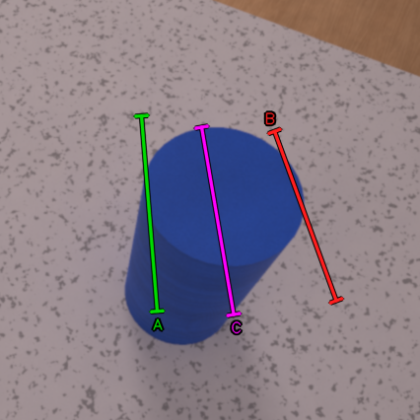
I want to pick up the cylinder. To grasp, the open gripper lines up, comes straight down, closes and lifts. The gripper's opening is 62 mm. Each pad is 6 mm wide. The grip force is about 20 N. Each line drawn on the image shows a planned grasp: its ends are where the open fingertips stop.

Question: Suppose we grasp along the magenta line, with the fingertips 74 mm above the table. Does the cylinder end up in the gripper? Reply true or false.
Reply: true
